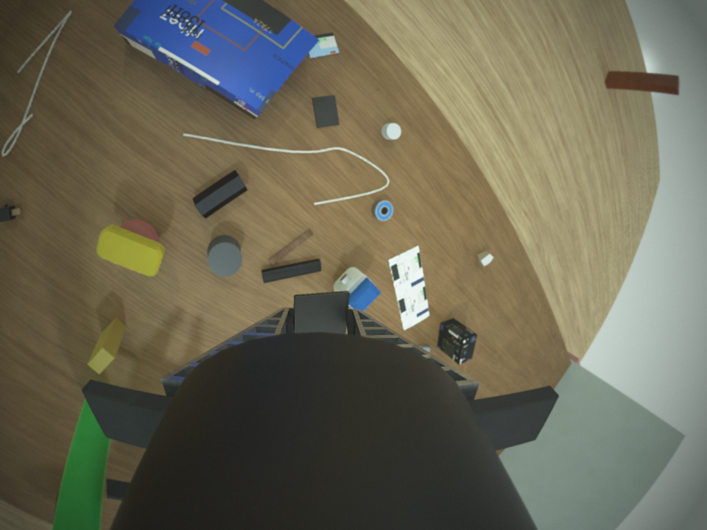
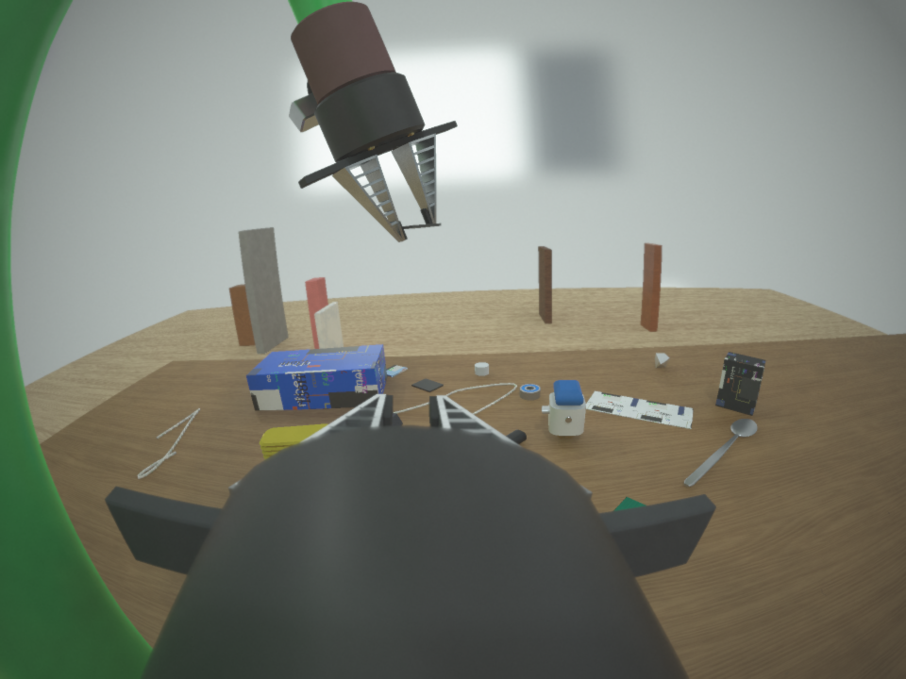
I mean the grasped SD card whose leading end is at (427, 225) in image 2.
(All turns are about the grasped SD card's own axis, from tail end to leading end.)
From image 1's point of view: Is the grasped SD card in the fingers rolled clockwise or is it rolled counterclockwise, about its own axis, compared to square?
counterclockwise
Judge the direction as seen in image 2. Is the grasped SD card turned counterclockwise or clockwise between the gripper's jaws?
clockwise
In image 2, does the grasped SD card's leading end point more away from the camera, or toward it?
toward
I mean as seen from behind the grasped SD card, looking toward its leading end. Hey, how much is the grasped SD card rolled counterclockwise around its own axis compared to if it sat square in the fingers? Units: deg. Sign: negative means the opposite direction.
20
